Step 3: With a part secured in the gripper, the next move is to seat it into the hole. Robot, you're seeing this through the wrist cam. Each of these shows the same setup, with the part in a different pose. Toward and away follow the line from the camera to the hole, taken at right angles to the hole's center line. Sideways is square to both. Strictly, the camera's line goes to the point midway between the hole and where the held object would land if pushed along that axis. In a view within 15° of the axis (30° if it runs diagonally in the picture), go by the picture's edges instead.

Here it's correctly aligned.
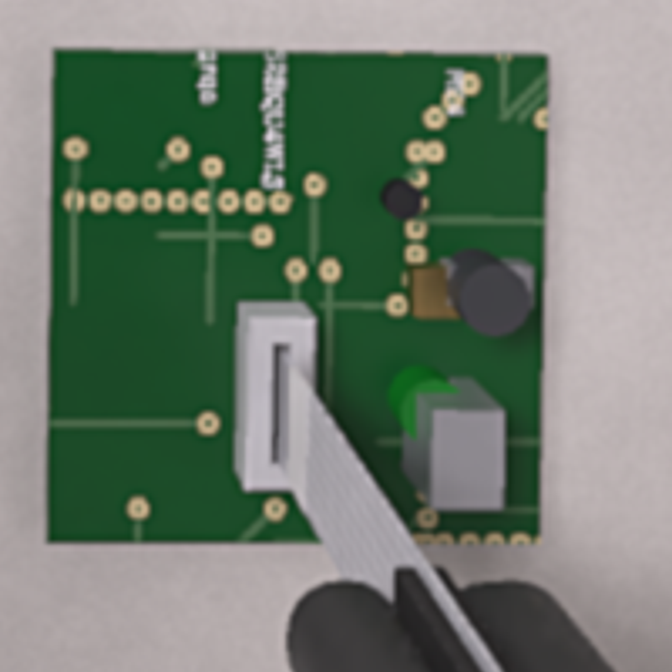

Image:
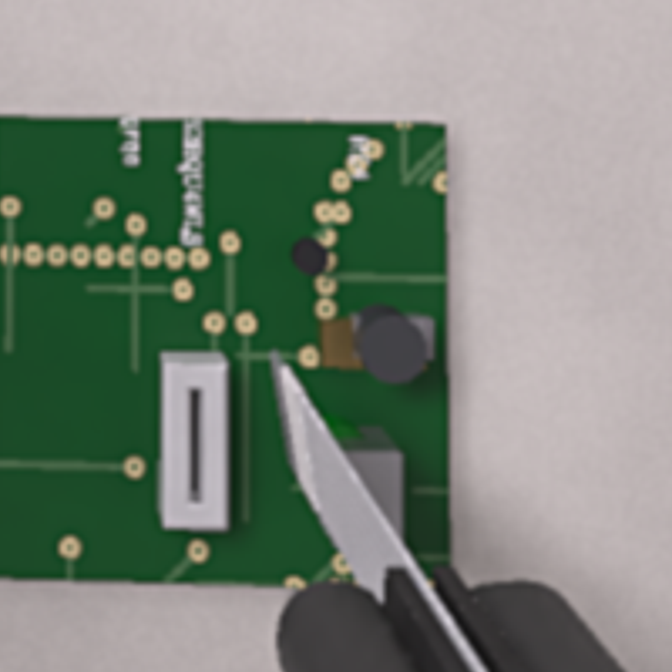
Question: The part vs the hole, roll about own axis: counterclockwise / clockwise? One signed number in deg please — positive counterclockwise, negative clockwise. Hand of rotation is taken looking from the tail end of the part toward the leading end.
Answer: +11

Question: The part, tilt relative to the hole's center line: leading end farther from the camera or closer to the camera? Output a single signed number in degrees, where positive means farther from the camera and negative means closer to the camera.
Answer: -6

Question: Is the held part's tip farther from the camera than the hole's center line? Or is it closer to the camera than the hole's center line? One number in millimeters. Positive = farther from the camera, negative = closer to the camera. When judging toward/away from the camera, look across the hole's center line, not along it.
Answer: -3

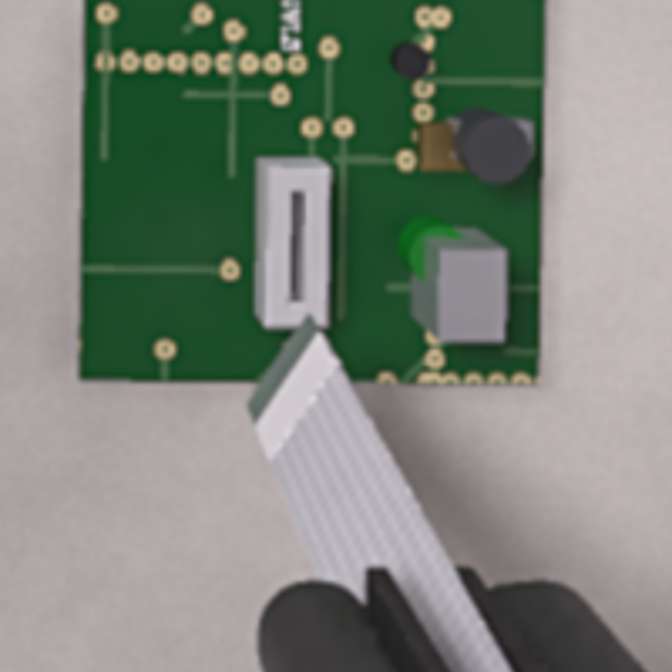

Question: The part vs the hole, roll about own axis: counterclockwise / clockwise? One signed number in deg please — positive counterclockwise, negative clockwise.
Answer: -31

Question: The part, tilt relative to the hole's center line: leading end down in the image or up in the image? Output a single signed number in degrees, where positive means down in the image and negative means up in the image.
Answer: -6

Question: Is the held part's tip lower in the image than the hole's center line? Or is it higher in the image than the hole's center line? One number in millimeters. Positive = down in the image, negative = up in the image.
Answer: +7

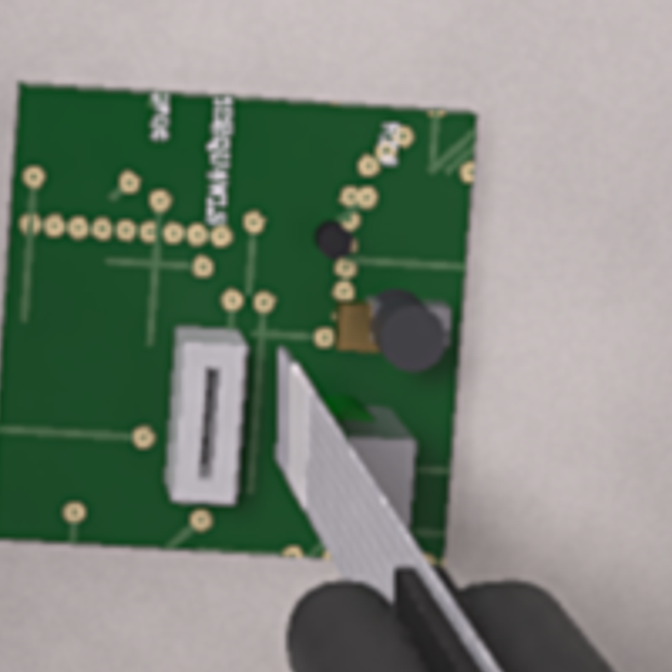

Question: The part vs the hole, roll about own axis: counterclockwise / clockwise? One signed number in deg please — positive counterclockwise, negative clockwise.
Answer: +3

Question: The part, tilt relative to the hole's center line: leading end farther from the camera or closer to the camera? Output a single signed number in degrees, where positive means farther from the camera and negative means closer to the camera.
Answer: 0

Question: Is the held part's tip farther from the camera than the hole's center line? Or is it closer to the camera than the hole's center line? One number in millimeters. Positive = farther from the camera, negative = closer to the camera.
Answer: -3

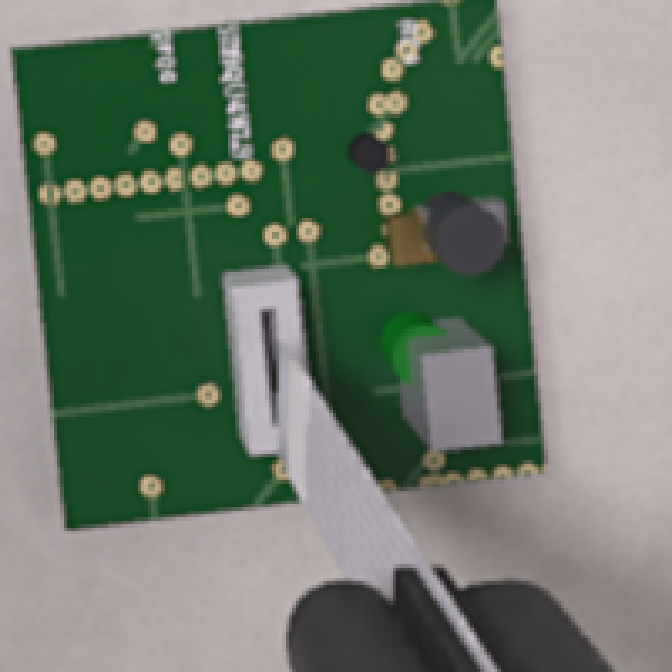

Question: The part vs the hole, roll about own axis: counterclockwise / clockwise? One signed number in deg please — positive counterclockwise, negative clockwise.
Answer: -7

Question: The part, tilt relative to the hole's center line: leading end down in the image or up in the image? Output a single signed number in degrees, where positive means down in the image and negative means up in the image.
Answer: -1

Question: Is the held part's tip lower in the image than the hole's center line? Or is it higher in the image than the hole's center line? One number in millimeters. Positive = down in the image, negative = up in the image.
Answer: +2

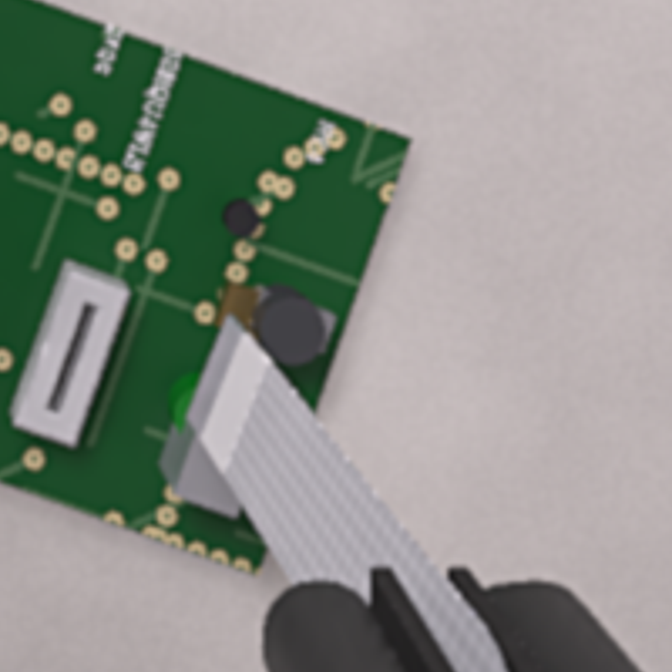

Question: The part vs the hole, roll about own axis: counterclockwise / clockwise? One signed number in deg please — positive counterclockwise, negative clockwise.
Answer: 0

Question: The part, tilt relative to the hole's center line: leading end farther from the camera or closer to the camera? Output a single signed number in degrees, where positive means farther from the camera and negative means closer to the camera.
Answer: -11

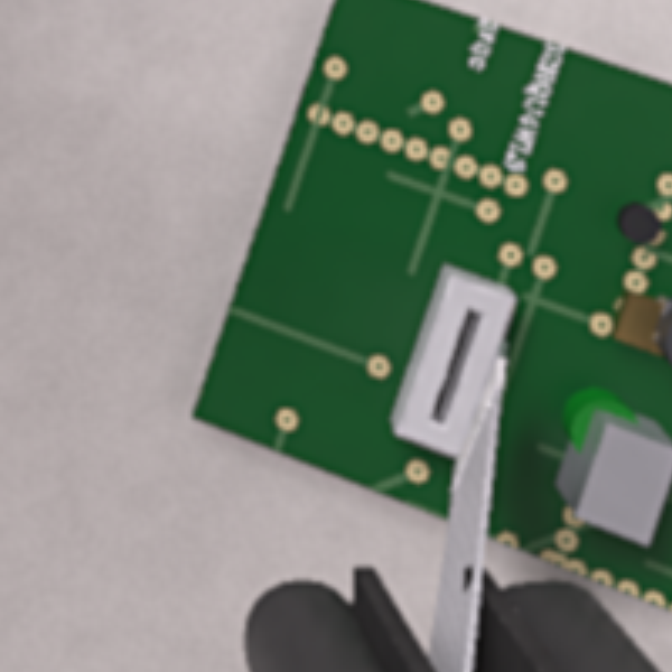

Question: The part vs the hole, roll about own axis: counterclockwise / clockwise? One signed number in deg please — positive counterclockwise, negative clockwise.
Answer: -1

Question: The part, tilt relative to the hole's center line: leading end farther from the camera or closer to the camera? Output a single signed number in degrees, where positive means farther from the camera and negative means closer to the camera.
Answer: -1

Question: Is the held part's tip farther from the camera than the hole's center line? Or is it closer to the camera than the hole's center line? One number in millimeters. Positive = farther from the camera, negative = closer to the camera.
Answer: +1

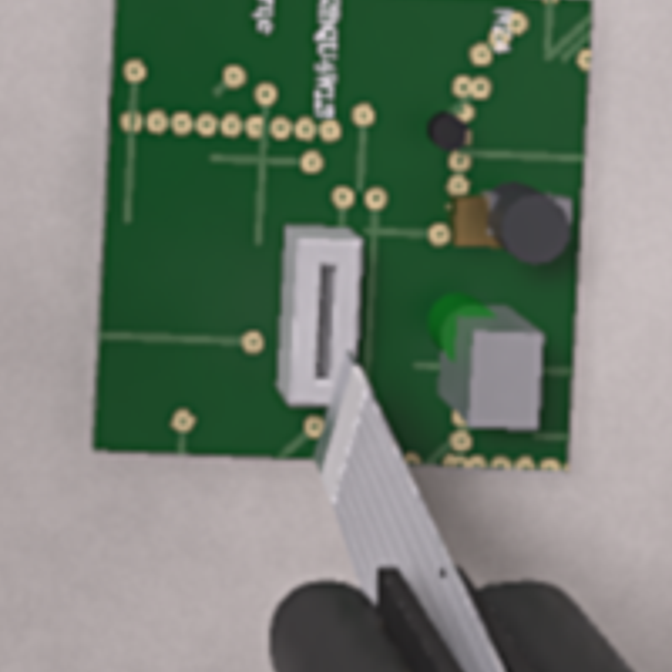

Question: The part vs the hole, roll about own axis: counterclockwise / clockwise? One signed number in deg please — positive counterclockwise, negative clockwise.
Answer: -13

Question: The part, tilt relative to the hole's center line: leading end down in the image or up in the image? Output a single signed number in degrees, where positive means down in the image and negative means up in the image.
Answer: -1

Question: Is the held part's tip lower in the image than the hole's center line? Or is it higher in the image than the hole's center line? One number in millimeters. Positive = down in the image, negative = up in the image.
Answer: +5
